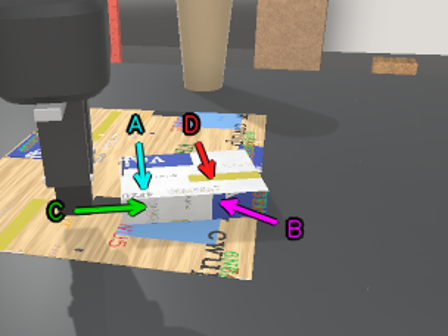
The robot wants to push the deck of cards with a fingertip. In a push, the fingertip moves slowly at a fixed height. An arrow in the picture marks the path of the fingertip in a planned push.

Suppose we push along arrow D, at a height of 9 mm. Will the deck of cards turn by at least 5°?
Yes
